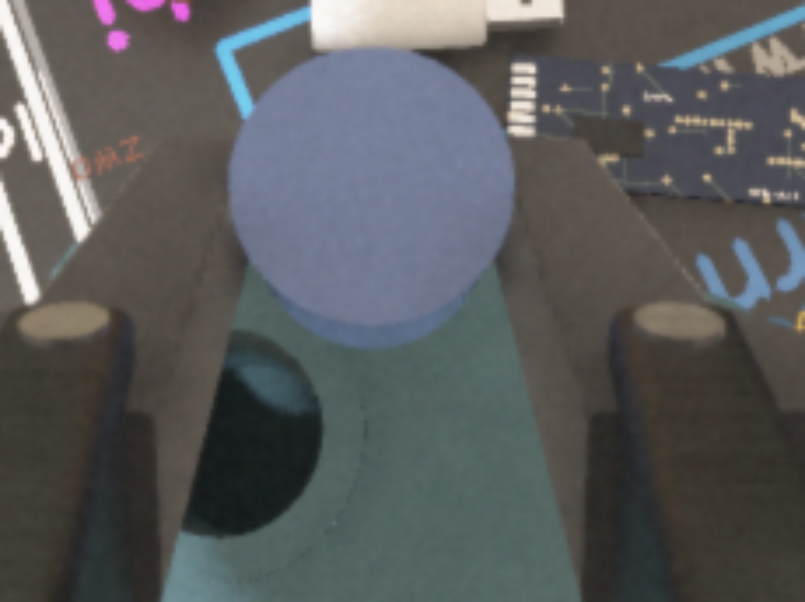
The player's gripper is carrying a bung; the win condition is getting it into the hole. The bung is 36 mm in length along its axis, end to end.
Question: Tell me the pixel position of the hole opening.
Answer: (221, 430)
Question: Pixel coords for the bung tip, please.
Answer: (371, 268)
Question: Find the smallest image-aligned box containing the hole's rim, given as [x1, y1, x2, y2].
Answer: [120, 328, 323, 538]
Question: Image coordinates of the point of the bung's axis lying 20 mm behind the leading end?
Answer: (371, 226)
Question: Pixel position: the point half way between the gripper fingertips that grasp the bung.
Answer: (371, 198)
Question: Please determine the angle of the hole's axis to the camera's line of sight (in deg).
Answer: 7
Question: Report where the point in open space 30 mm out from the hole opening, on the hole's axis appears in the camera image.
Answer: (182, 406)
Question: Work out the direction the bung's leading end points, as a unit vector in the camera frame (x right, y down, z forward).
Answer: [0.00, 0.33, 0.94]
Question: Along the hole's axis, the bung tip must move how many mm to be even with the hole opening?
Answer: Hard to tell when looking along the axis: about 5 to 21 mm. A side view would settle it.
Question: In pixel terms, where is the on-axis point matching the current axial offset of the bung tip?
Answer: (210, 423)
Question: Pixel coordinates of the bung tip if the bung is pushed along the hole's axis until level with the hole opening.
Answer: (371, 285)
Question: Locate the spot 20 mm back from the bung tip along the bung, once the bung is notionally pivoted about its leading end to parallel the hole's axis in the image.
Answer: (371, 226)
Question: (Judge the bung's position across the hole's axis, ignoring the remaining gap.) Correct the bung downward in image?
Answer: Yes
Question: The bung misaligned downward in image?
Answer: No
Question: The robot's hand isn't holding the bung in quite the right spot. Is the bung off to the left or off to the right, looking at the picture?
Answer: It's off to the right.
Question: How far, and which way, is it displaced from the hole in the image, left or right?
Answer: 15.9 mm right
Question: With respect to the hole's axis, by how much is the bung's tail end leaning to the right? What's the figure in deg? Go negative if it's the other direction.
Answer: 0
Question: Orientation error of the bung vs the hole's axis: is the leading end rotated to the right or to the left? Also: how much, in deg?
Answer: 0°
